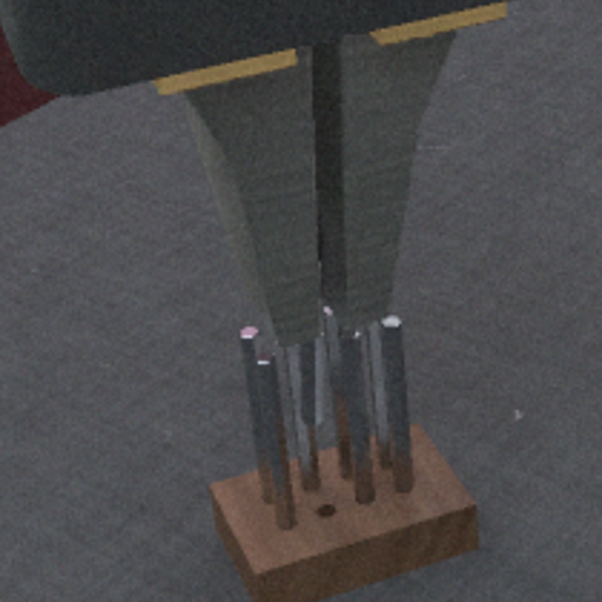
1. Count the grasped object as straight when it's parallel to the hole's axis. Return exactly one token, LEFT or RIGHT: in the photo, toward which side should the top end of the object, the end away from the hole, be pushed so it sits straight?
LEFT
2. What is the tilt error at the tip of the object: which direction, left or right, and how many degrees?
Left, 5.4°
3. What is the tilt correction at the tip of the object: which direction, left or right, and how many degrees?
Right, 5.4°
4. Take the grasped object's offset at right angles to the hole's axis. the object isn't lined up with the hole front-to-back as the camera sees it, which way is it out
back, away from the camera
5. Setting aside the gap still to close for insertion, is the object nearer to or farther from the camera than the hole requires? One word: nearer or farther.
farther
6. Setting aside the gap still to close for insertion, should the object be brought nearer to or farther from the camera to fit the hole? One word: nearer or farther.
nearer
